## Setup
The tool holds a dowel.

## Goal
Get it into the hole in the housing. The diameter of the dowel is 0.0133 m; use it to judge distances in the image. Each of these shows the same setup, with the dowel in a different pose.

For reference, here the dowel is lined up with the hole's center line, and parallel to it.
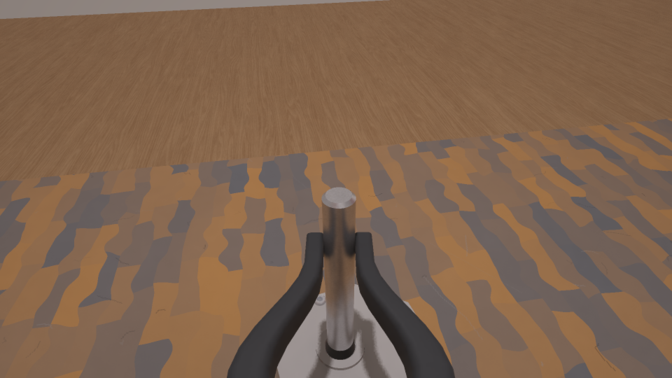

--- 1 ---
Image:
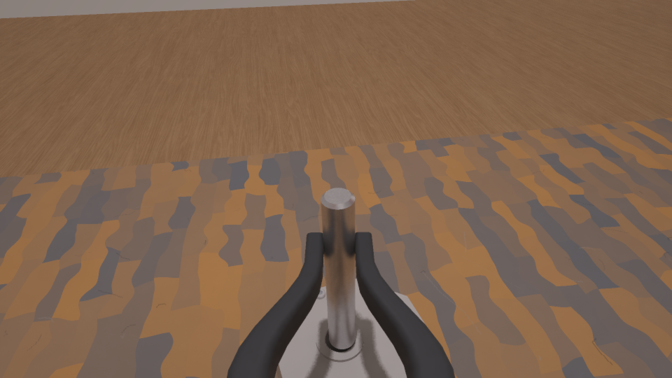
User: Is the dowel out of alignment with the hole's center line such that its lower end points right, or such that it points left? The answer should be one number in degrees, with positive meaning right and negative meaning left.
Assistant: +1
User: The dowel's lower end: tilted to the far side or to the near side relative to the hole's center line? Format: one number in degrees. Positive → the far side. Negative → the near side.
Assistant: +1
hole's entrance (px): (339, 338)

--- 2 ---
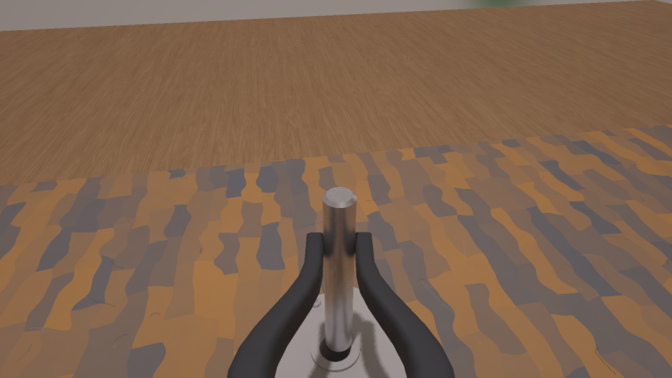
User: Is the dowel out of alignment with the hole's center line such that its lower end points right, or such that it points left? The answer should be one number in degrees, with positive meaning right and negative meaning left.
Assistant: -1
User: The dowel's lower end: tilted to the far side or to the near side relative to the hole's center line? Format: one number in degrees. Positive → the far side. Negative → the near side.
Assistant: +1
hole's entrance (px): (335, 347)

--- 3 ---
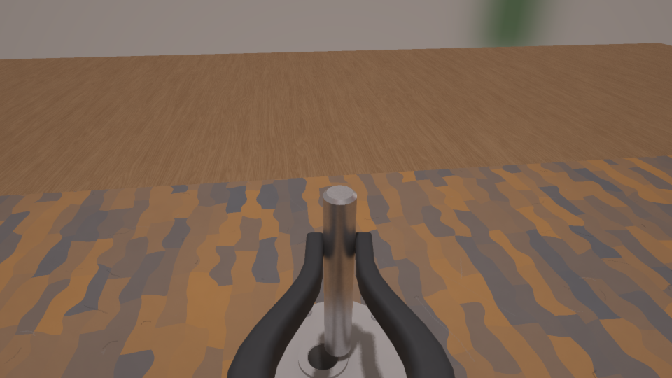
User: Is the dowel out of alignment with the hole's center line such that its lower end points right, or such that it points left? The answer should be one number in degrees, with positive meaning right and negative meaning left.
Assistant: 0
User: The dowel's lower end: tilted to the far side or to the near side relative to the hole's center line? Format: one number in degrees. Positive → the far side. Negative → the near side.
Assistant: +3
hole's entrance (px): (323, 356)

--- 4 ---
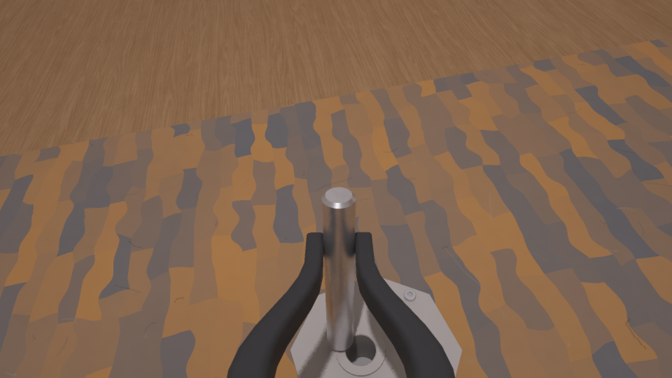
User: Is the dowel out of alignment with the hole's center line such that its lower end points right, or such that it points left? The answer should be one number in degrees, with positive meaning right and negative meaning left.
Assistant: -6
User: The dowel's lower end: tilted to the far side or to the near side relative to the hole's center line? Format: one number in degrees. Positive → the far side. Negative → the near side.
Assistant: -13
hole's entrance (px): (360, 349)

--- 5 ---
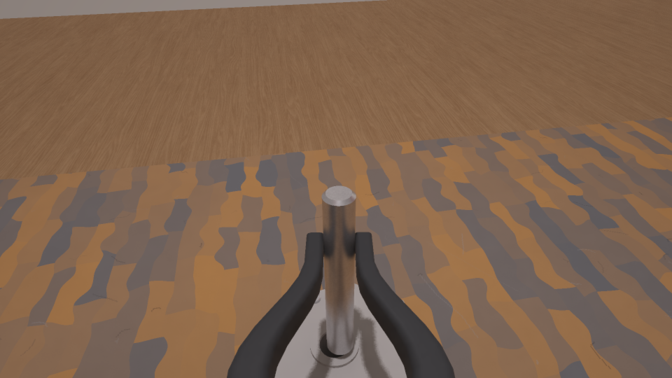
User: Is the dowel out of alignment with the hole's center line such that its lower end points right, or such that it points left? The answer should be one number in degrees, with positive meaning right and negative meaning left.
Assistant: 0
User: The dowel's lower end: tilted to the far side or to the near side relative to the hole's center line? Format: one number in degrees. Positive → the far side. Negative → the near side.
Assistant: -2
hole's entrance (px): (334, 343)

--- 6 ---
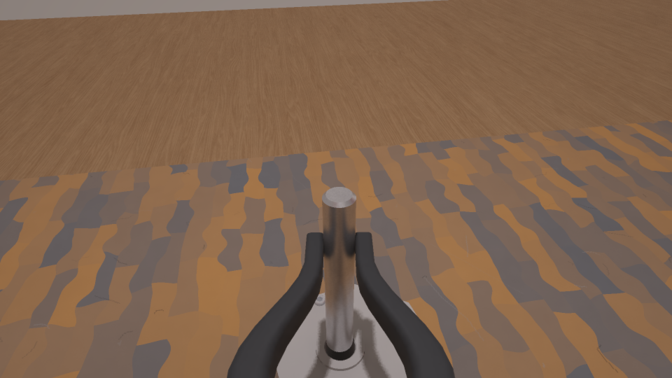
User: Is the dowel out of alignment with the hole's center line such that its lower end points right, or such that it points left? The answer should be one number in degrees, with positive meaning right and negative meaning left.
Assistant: 0
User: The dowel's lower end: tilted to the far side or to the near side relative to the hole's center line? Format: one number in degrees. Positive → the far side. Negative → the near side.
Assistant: 0
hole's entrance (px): (340, 346)
